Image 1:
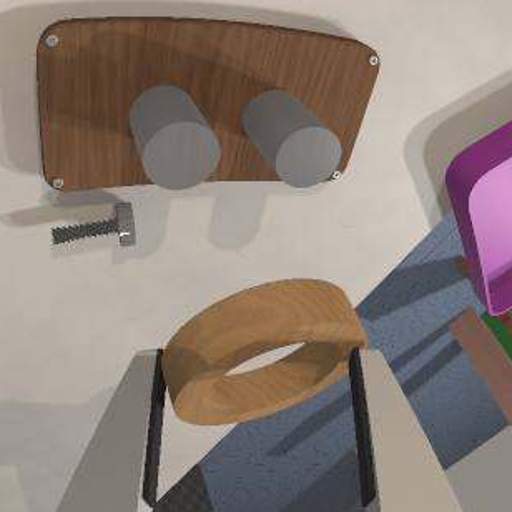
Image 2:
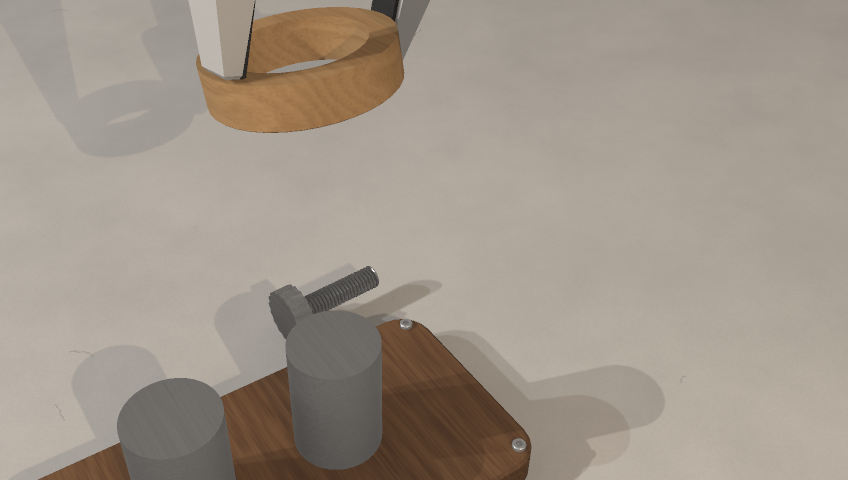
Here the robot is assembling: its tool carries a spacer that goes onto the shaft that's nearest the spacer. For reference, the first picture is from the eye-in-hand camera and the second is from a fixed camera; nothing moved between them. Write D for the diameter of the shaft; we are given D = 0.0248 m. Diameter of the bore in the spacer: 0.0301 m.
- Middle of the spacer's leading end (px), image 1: (257, 340)
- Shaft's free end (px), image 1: (181, 157)
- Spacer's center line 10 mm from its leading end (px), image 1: (273, 381)
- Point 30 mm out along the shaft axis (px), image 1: (205, 207)
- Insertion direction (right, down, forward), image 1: [-0.31, -0.79, 0.53]
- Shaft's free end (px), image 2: (333, 343)
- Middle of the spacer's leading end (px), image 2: (306, 87)
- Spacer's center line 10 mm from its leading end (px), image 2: (297, 43)
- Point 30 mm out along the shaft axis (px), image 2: (328, 254)
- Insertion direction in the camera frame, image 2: [-0.02, 0.77, 0.63]
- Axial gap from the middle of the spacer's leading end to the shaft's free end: 73.4 mm
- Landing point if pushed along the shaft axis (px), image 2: (322, 333)
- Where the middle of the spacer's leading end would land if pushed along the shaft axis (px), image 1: (182, 170)
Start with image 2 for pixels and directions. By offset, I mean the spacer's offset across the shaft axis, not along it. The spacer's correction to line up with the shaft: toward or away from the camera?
Toward
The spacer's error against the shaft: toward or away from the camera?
Away
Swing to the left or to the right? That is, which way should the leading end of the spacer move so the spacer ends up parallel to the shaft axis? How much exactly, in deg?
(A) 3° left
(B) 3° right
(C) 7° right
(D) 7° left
D
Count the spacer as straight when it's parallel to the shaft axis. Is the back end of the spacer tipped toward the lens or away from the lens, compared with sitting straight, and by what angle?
Away from the lens, 7°
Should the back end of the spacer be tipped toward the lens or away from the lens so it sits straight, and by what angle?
Toward the lens, 7°
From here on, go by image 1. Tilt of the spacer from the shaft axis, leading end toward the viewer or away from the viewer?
Toward
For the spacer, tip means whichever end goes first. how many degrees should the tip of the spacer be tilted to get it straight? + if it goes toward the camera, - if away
-10°
